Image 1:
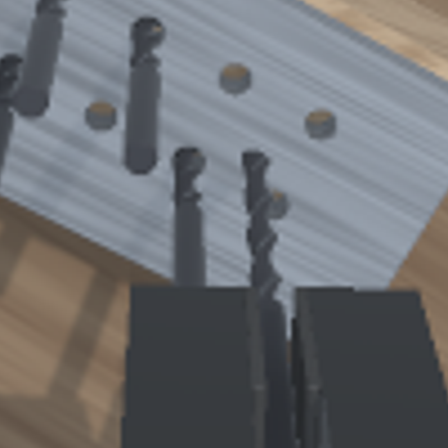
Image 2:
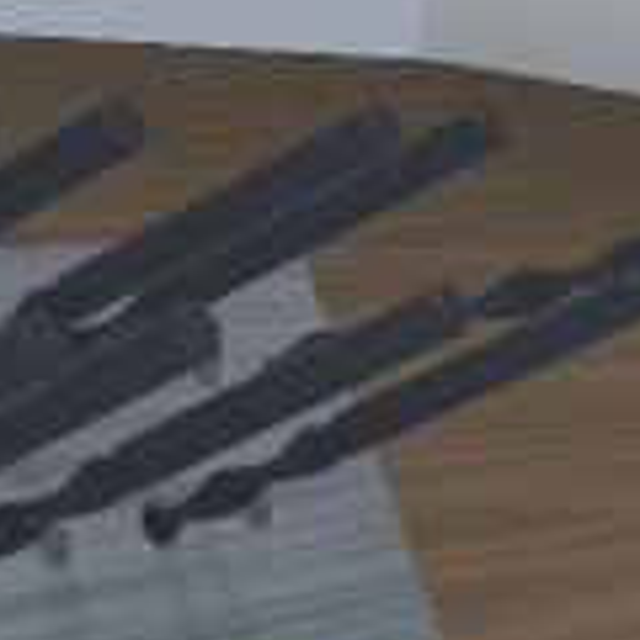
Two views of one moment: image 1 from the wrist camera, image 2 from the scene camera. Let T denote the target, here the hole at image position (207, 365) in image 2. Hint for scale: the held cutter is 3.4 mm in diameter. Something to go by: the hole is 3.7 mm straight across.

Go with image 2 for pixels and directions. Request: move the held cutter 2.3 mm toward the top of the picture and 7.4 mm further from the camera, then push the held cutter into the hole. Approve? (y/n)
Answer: No. Swing the held cutter's rear end 9° toward the top of the picture and 3° nearer to the camera, pivoting on its leading end. Then make that move, and guide it straight in.
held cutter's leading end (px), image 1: (256, 156)
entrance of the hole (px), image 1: (321, 125)
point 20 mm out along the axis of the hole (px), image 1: (332, 183)
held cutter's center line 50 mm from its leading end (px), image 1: (276, 416)
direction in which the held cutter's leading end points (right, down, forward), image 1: [-0.07, -0.54, 0.84]
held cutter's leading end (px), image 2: (272, 367)
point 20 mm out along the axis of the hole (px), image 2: (406, 263)
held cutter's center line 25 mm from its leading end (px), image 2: (577, 277)
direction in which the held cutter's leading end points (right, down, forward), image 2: [-0.82, 0.27, 0.51]
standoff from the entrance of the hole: 10.6 mm
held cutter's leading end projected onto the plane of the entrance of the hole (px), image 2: (167, 420)
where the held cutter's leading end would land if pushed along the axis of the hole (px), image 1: (253, 126)
